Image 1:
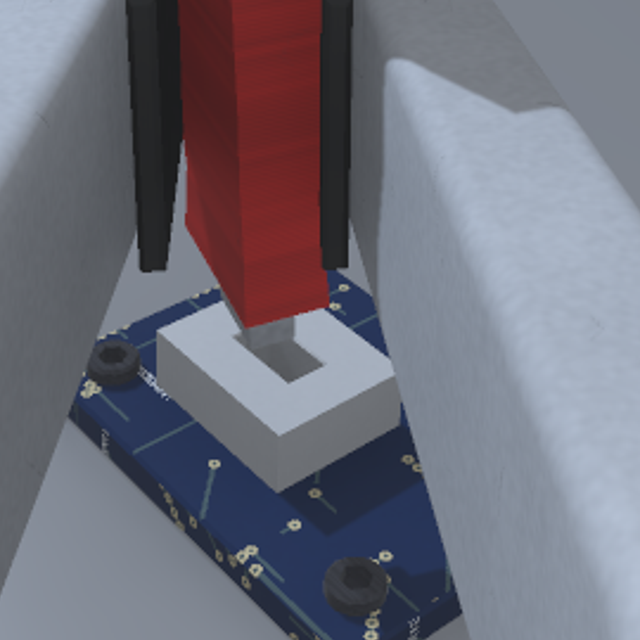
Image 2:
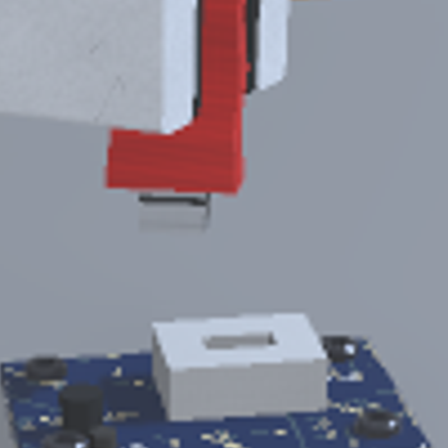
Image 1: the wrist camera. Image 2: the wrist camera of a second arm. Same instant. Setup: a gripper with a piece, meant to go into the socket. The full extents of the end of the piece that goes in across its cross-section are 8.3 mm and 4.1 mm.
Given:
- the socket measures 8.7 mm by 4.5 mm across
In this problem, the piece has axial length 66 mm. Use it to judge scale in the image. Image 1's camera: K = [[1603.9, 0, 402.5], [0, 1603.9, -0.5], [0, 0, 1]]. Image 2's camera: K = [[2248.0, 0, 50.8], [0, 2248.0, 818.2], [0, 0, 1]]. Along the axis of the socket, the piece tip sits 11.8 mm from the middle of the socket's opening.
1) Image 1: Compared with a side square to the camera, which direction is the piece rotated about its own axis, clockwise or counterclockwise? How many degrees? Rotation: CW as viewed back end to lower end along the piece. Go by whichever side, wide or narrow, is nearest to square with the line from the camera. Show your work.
Across its lower end, its midline runs from (236, 323) to (277, 312)
Square to the camera, that would run from (235, 319) to (278, 317)
So it's rolled about 19° counterclockwise
So: Counterclockwise, 19°
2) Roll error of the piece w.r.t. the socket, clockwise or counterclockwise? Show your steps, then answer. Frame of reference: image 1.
Across its lower end, its midline runs from (236, 323) to (277, 312)
Matched to the socket, that would run from (239, 327) to (274, 309)
So it's rolled about 18° clockwise
So: Clockwise
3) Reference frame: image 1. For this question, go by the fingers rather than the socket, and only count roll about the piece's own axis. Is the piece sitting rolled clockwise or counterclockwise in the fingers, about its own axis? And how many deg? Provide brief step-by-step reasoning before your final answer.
Across its lower end, its midline runs from (236, 323) to (277, 312)
Square in the fingers, that would run from (235, 319) to (278, 317)
So it's rolled about 21° counterclockwise
So: Counterclockwise, 21°
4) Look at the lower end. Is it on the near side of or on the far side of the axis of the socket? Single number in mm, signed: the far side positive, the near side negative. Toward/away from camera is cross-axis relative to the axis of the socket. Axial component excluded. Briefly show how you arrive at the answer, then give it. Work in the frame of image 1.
Image 1: lower end at (256, 318), socket at (279, 349)
Image 2: lower end at (173, 229), socket at (238, 340)
Let g be the gap along the axis, d the offset away from image 1's camera, and s the offset to the right in image 1
s ≈ -2.2 mm
In image 1 it looks 2.7 mm out along the axis: 0.79 g + 0.62 d + 0.01 s = 2.7
In image 2 it looks 13.5 mm out along the axis: 0.93 g - 0.18 d - 0.33 s = 13.5
Solving: g = 11.7 mm, d = -10.5 mm
So: -10.5
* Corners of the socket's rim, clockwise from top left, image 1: (234, 336), (269, 319), (324, 363), (288, 381)
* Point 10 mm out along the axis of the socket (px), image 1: (282, 265)
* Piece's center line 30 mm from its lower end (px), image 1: (245, 19)
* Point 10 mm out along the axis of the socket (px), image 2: (239, 263)
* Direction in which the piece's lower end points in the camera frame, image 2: [0.01, 0.86, 0.51]
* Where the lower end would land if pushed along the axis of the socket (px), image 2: (174, 319)
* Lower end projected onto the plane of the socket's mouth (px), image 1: (253, 422)
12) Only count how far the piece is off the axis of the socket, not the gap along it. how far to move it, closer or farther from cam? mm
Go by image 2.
closer, 7.1 mm
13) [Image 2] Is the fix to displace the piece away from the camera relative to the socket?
No
